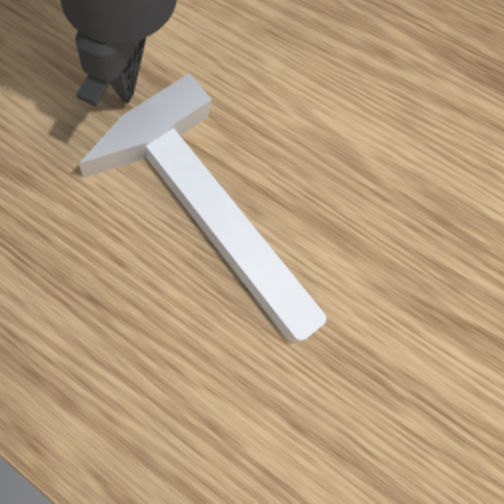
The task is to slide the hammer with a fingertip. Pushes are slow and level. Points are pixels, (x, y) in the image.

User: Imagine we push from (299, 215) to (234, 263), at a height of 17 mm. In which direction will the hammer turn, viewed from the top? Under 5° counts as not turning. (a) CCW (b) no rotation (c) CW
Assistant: c
